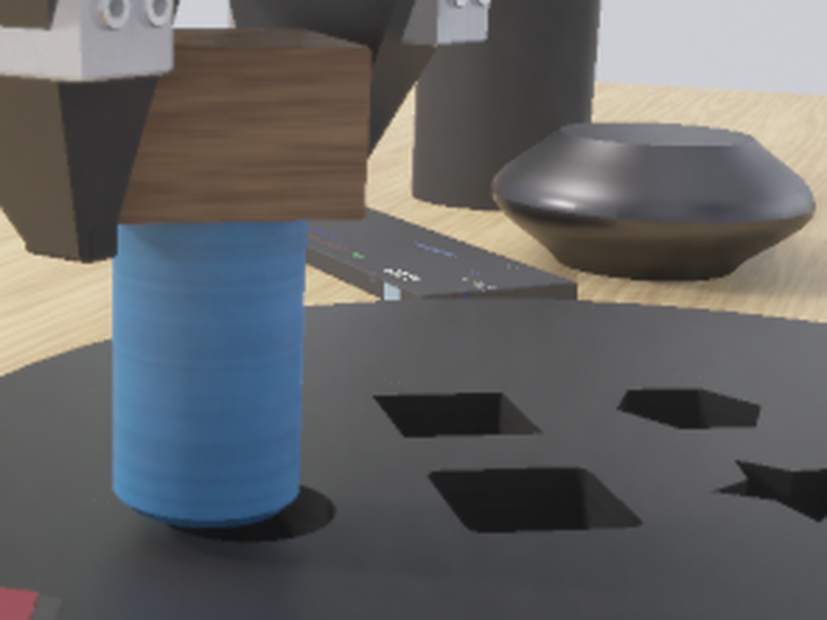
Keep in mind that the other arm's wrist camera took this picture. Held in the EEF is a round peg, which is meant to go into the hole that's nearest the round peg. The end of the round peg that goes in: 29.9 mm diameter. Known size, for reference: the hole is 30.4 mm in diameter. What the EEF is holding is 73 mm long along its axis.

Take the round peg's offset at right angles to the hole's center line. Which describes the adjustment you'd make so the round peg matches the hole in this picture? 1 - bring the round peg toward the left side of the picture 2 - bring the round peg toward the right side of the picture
2
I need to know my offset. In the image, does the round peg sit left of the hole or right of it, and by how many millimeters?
Left of it, 6.4 mm
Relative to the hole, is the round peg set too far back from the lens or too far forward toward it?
Too far forward toward the lens, 7.4 mm.
